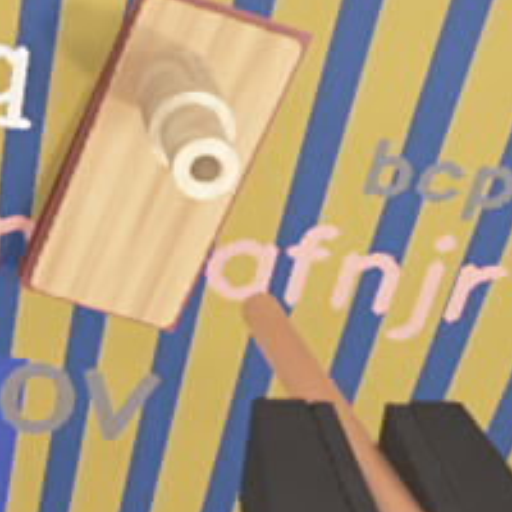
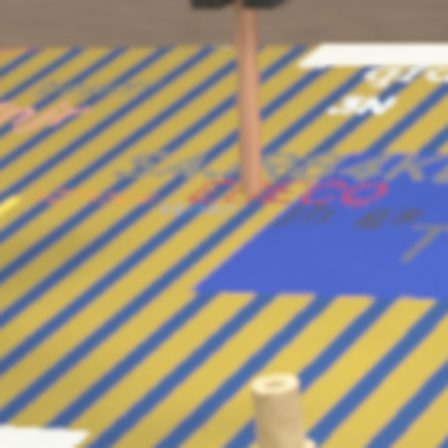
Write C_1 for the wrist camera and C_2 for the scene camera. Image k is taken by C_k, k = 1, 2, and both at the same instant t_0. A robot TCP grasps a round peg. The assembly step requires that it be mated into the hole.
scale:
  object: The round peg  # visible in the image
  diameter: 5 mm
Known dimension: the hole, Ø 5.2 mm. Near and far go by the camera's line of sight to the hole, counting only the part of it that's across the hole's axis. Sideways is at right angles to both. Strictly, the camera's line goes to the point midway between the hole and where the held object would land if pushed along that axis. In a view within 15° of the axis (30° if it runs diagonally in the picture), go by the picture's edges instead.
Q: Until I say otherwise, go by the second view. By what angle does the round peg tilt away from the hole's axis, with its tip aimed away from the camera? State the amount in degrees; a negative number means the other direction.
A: -10.0
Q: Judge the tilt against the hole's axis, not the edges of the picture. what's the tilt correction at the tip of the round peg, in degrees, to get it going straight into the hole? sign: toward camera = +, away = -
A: -10.0°
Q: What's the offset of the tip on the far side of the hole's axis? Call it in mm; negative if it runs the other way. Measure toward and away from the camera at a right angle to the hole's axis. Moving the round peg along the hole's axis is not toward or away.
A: 0.1
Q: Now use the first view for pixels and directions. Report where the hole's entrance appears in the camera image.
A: (205, 170)
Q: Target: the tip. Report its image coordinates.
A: (258, 309)
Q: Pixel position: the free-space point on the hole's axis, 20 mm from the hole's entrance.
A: (226, 224)
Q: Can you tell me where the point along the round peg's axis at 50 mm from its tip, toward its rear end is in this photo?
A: (368, 480)
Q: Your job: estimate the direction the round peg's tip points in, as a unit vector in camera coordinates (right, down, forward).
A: [0.02, -0.28, 0.96]
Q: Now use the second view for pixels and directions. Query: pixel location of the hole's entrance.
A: (274, 383)
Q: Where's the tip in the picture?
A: (251, 194)
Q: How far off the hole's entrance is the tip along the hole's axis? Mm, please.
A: 45.4 mm
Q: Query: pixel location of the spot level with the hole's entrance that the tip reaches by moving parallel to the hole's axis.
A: (274, 382)
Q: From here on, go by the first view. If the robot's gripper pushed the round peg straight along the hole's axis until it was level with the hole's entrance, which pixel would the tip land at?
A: (206, 169)
